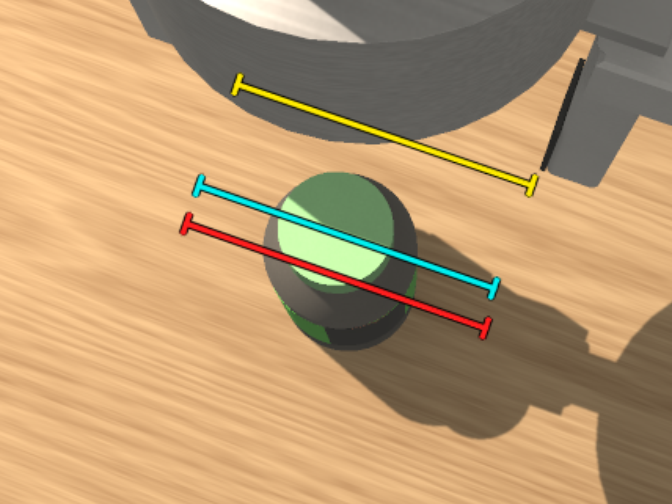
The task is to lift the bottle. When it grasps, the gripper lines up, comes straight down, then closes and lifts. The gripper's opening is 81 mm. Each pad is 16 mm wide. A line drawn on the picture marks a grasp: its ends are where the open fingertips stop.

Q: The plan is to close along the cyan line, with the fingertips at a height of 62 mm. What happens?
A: It's held firmly, and lifts cleanly.
